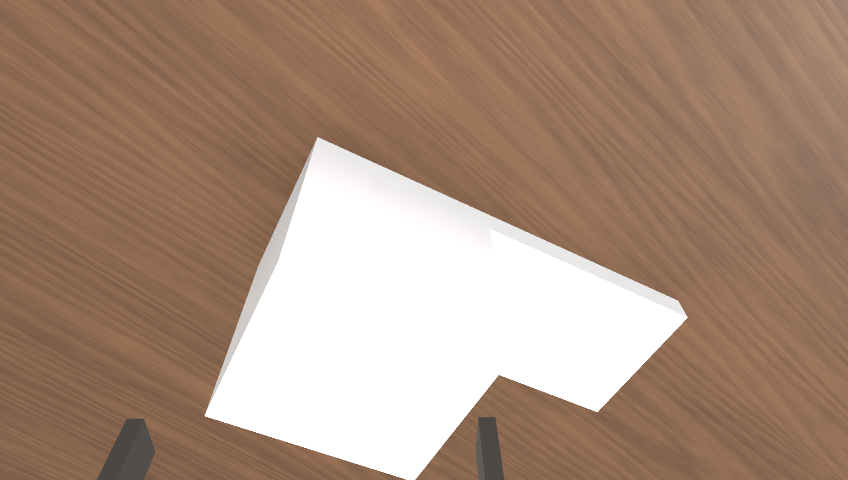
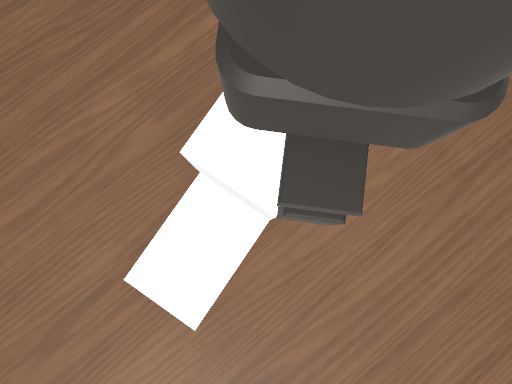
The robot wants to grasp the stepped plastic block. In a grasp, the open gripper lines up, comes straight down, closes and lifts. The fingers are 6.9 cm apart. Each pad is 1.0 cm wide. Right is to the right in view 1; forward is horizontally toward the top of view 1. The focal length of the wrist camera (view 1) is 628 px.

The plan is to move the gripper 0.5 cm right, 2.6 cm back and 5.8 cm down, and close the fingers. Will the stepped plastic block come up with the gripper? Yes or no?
No

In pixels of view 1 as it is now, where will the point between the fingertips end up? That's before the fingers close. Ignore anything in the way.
(361, 339)

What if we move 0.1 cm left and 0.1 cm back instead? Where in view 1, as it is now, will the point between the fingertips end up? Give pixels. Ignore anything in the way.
(312, 435)

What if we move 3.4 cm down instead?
(331, 326)

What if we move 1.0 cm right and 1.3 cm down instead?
(366, 386)

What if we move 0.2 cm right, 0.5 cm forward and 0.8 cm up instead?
(315, 447)

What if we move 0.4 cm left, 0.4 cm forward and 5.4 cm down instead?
(323, 270)

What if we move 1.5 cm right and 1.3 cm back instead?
(386, 470)
